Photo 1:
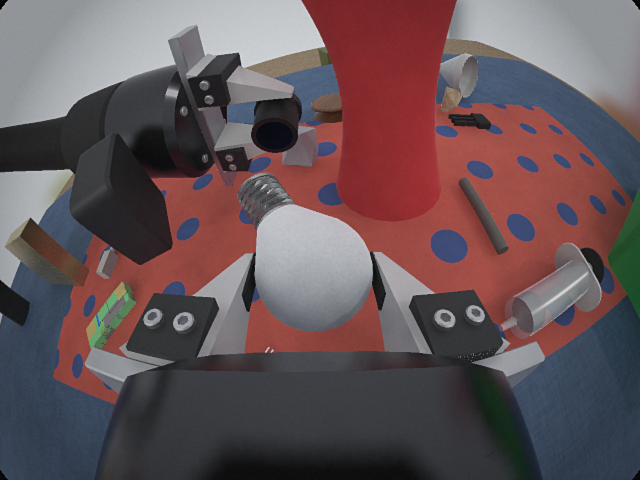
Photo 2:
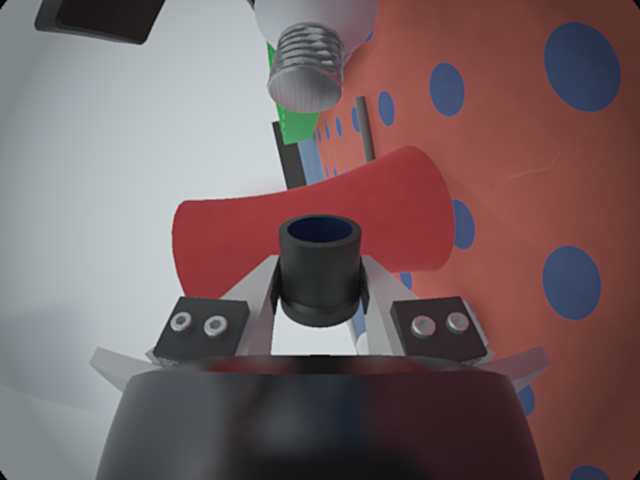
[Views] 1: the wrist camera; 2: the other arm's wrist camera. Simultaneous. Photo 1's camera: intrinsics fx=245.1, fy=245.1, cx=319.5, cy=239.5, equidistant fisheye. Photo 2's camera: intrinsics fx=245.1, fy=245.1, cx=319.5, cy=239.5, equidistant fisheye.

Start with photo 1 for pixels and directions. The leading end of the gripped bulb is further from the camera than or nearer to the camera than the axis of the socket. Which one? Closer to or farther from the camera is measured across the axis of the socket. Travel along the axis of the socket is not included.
Nearer
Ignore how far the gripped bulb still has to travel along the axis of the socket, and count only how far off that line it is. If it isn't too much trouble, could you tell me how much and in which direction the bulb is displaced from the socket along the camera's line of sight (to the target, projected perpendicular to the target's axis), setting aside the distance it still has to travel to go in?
2 mm toward the camera
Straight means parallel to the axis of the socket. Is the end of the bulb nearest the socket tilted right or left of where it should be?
left
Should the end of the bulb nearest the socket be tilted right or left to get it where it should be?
right
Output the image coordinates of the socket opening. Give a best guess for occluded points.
[274, 136]
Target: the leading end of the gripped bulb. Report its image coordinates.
[256, 188]
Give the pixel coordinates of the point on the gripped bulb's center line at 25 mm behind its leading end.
[290, 239]
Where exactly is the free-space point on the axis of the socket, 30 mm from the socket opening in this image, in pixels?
[268, 185]
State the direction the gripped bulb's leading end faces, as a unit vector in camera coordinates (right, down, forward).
[-0.56, -0.77, 0.29]
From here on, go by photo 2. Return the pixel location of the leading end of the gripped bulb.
[304, 93]
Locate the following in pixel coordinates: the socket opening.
[319, 228]
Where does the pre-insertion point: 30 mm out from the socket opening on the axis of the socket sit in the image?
[319, 110]
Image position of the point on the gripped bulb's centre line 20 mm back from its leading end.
[311, 40]
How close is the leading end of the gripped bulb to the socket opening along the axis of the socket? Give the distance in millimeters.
34 mm
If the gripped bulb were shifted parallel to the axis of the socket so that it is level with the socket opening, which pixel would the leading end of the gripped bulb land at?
[306, 233]
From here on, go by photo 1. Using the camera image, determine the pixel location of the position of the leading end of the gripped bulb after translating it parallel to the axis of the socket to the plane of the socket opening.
[265, 131]
